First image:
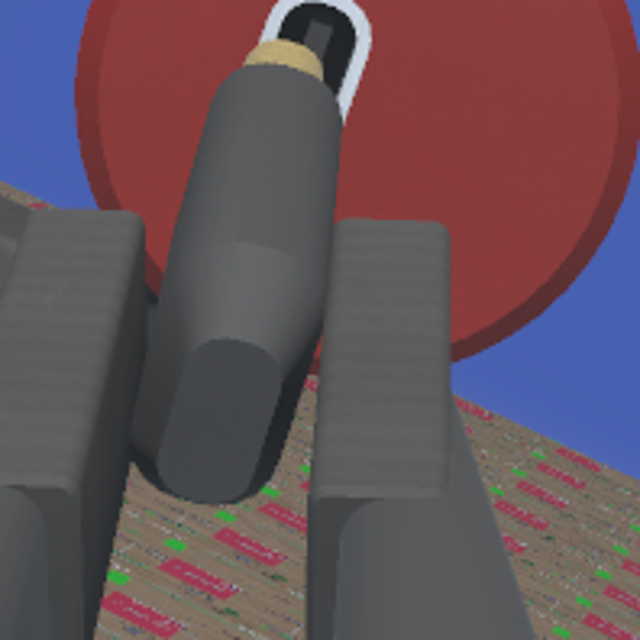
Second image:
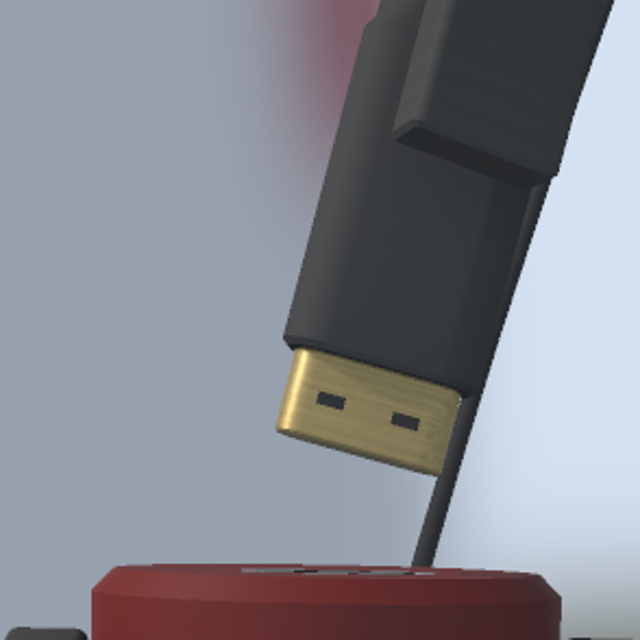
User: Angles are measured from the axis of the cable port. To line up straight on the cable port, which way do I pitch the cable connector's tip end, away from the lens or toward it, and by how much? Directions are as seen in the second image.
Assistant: Away from the lens, 3°

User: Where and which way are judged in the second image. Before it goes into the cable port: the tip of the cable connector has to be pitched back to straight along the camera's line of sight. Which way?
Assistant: Away from the lens

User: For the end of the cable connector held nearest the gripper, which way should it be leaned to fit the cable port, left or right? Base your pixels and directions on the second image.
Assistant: left

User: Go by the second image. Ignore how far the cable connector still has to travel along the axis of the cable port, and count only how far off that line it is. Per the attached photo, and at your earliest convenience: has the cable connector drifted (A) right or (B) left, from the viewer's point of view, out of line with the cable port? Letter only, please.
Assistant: A

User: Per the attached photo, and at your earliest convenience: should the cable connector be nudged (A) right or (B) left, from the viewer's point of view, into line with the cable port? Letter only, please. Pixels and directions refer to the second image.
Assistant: B

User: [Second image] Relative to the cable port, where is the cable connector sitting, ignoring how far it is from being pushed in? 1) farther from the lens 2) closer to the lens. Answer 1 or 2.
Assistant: 2
